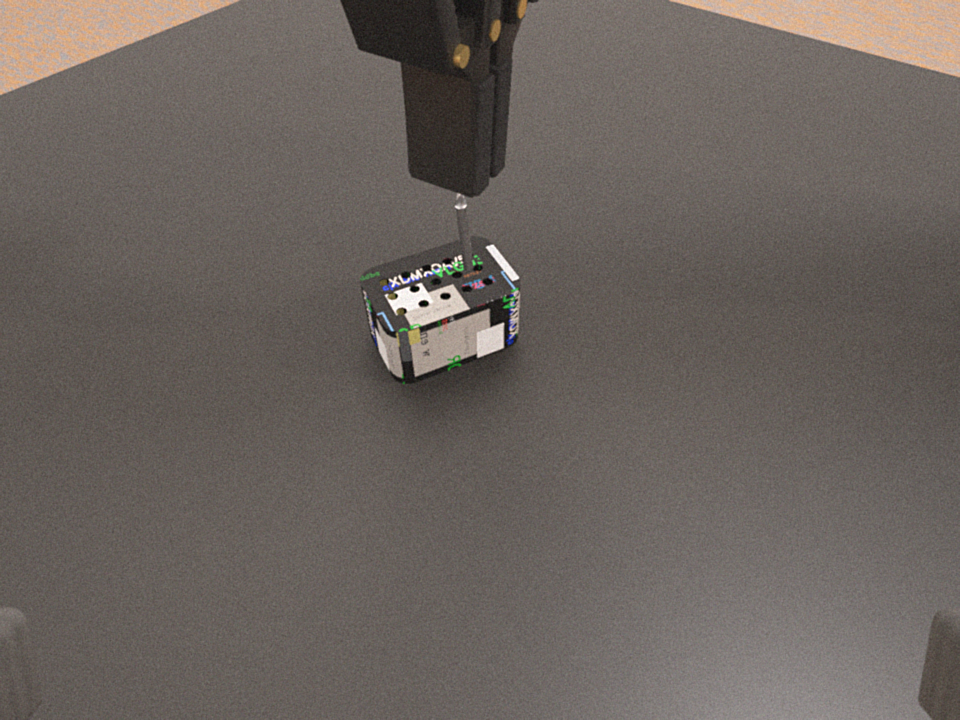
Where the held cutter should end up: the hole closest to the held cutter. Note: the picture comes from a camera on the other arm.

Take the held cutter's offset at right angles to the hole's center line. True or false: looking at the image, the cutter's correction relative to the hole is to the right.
False
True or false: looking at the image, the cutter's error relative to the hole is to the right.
True
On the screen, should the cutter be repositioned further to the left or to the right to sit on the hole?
It should be repositioned further to the left.
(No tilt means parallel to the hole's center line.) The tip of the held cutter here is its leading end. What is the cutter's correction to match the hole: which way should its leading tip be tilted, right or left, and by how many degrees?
Left, 3.9 degrees
